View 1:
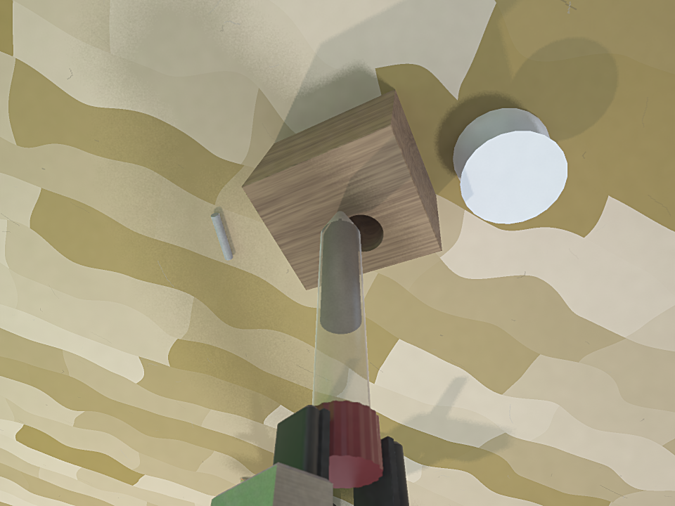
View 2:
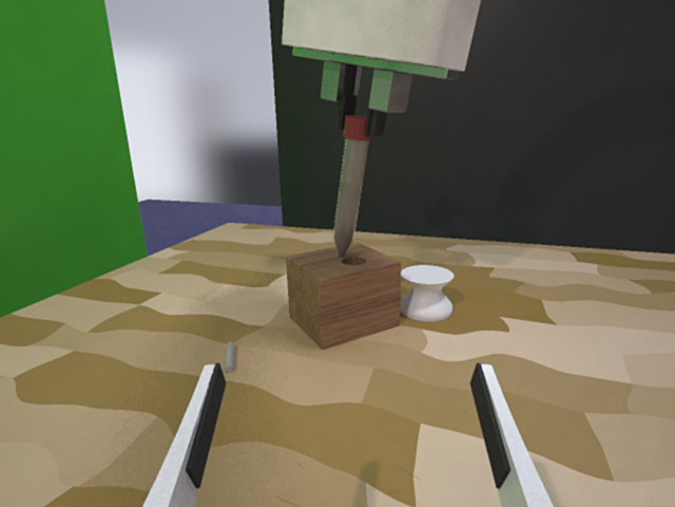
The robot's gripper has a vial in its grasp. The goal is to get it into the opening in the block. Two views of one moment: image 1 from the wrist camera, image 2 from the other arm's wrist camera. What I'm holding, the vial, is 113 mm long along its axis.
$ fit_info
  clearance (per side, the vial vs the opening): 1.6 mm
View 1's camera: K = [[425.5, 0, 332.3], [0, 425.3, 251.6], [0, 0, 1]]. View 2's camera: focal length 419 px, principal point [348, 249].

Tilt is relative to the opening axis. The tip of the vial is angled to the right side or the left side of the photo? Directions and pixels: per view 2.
It is angled to the left side.
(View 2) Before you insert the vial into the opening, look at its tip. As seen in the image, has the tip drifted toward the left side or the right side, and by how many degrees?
The left side, 8 degrees
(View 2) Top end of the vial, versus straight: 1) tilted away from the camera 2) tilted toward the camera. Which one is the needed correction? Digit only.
1
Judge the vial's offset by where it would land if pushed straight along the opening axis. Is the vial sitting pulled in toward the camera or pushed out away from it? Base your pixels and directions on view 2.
Pushed out away from the camera, 8.8 mm.
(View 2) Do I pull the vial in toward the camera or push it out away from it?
Pull it in toward the camera, 8.8 mm.
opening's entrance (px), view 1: [361, 233]
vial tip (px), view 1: [340, 214]
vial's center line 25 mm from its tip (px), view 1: [340, 250]
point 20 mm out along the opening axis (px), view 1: [357, 257]
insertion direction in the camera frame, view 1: [0.15, -0.56, 0.82]
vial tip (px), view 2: [340, 257]
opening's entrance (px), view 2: [353, 261]
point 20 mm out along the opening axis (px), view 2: [353, 237]
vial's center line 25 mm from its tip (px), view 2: [344, 229]
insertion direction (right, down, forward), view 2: [0.01, 0.95, 0.30]
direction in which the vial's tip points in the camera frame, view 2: [-0.13, 0.90, 0.41]
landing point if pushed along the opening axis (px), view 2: [340, 257]
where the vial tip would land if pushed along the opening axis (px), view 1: [340, 214]
